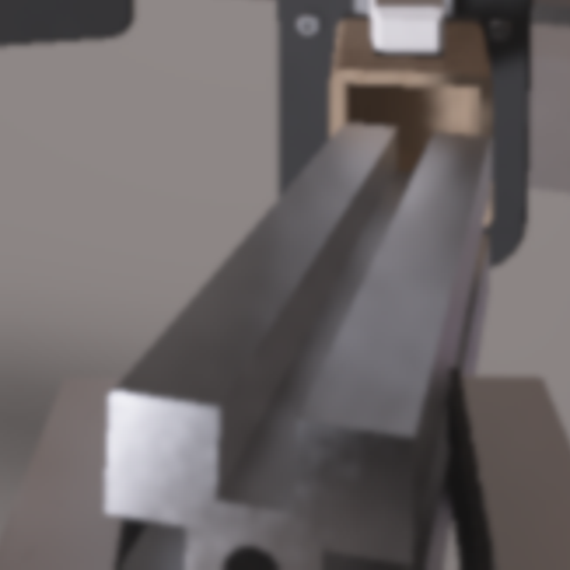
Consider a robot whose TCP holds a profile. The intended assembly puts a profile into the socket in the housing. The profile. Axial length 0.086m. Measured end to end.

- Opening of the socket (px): (411, 148)
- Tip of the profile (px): (414, 206)
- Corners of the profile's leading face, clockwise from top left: (343, 123), (491, 135), (489, 292), (339, 275)
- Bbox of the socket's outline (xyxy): [344, 82, 479, 215]

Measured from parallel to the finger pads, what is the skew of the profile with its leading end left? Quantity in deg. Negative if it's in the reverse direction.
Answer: -12

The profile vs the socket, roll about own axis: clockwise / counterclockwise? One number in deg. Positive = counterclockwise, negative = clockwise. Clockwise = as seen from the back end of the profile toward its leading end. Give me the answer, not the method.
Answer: 0

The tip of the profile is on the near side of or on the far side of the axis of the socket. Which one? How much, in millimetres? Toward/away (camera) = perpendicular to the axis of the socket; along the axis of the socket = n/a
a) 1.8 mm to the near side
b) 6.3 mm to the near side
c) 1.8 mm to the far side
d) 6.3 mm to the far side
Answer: a

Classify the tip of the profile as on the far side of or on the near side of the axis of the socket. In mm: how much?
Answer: 1.8 mm to the near side

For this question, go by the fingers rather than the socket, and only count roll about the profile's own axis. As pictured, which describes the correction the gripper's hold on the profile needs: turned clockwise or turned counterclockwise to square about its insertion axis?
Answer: It needs to be turned counterclockwise.

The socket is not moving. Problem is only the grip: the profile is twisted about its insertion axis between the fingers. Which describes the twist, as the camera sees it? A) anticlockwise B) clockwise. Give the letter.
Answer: B

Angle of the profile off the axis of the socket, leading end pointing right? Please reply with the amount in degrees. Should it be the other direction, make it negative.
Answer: 7

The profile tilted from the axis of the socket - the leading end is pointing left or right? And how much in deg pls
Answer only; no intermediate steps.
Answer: 7 degrees right

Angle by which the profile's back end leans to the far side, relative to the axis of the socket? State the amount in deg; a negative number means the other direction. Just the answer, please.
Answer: -14

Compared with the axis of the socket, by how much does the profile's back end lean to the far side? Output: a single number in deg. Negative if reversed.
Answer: -14
